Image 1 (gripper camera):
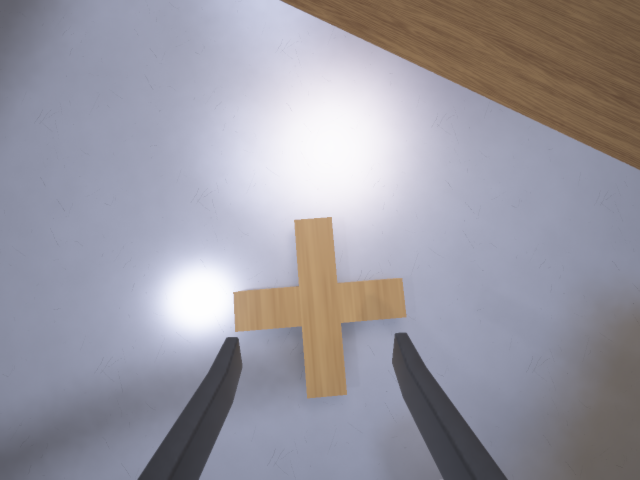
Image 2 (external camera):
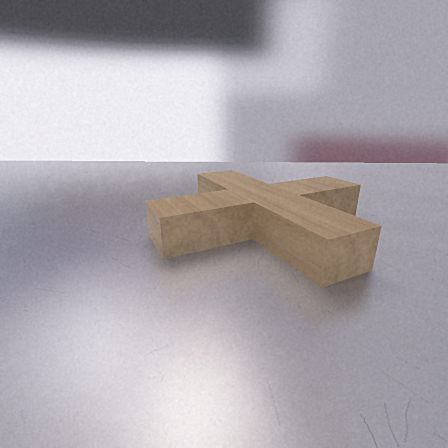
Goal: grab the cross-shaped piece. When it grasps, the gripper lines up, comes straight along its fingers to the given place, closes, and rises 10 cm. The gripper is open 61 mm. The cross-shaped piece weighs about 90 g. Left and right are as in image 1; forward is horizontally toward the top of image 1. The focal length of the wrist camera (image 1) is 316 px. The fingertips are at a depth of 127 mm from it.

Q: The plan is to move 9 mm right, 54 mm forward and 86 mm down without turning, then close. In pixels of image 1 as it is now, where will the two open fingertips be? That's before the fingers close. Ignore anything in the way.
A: [286, 241] and [374, 239]

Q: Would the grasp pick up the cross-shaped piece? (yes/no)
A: no
